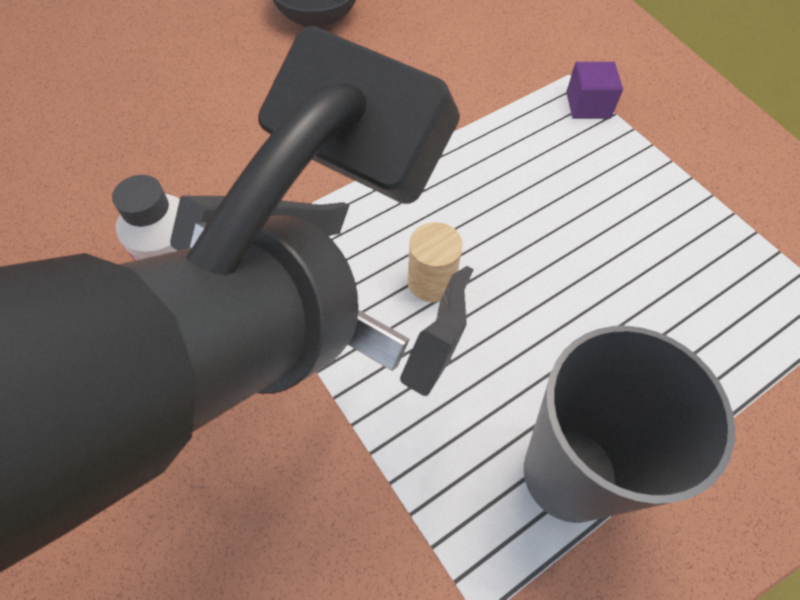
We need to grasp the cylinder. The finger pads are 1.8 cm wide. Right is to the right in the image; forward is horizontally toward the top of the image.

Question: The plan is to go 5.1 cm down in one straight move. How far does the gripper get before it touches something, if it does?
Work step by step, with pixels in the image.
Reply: Path of the gripper's tip: (400, 248) to (399, 296)
Height above the table: 9.5 cm to 4.4 cm
Nothing is in the way.
Answer: All the way
